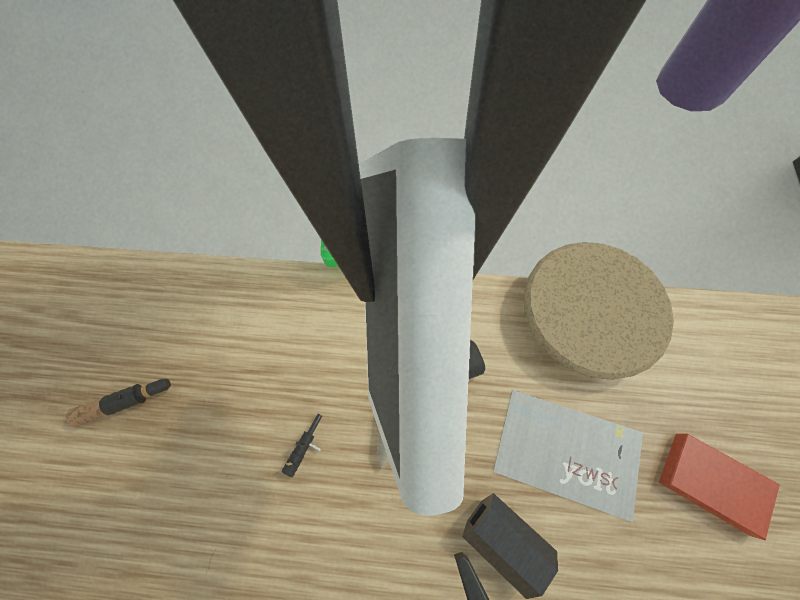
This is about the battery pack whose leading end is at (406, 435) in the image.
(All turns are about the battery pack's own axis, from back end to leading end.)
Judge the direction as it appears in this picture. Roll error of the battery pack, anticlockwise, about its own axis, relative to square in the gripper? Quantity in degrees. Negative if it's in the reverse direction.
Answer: 16

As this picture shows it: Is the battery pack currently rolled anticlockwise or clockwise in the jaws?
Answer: anticlockwise

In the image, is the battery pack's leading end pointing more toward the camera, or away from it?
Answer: away

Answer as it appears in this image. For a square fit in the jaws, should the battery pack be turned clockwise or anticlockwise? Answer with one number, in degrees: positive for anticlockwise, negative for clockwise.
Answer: -16

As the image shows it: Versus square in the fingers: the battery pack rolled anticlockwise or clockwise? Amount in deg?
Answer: 16° anticlockwise
